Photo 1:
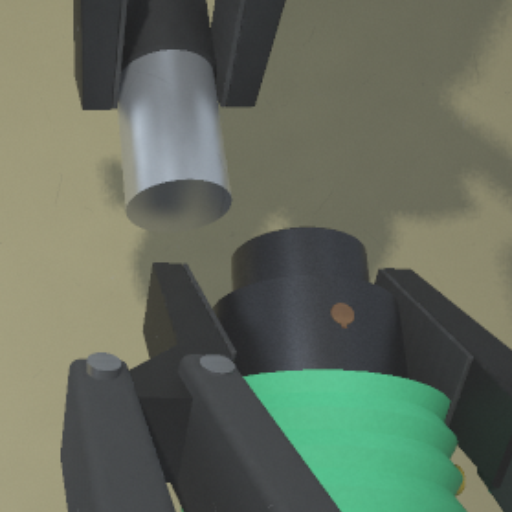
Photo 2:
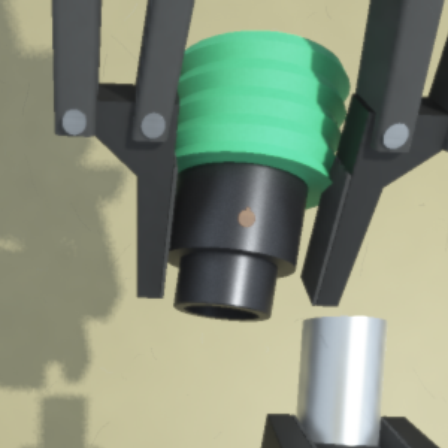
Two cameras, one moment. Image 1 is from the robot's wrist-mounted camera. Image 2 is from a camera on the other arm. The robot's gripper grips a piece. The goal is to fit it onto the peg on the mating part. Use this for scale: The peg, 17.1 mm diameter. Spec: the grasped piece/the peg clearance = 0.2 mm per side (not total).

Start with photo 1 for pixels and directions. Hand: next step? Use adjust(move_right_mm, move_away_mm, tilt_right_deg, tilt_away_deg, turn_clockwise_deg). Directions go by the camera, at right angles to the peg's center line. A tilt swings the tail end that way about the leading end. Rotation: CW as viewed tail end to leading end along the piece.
adjust(-18.0, -20.3, 5, 2, 0)
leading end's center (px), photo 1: (296, 257)
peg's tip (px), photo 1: (178, 207)
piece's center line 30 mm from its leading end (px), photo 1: (309, 420)
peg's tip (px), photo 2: (344, 321)
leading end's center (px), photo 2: (221, 312)
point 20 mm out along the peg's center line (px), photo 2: (351, 226)
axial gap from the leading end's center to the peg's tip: 0.002 m
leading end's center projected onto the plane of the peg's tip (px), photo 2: (220, 323)
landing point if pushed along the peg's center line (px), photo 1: (294, 245)
